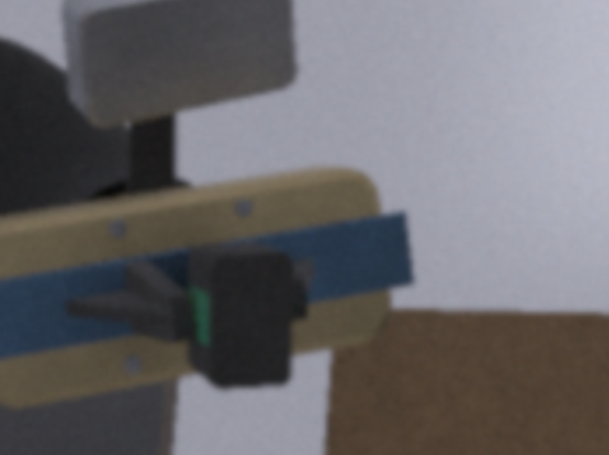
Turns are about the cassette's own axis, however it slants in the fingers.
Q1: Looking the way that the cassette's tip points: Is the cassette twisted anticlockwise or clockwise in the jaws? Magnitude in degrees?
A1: 7 deg anticlockwise
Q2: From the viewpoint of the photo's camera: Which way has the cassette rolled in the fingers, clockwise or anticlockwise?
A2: clockwise
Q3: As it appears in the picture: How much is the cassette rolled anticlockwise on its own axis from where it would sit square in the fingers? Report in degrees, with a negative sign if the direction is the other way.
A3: -7
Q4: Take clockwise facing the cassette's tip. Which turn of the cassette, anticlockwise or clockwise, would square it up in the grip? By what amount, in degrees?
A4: 7 deg anticlockwise
